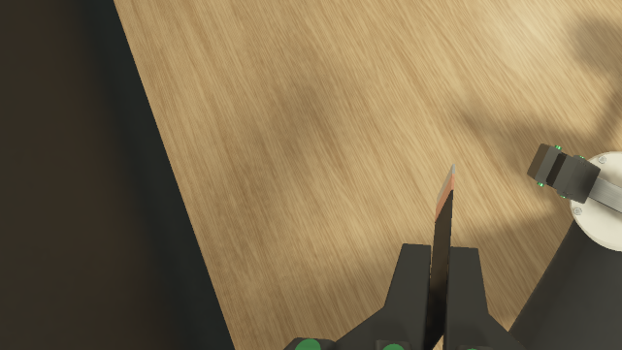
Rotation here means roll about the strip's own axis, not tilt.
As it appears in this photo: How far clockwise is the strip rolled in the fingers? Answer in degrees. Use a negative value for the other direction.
15

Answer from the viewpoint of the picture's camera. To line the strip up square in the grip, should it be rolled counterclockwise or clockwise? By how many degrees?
Counterclockwise, 15 deg

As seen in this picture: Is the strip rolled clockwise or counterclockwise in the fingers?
Clockwise

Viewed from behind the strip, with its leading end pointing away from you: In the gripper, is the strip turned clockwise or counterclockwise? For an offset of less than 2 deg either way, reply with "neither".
Clockwise
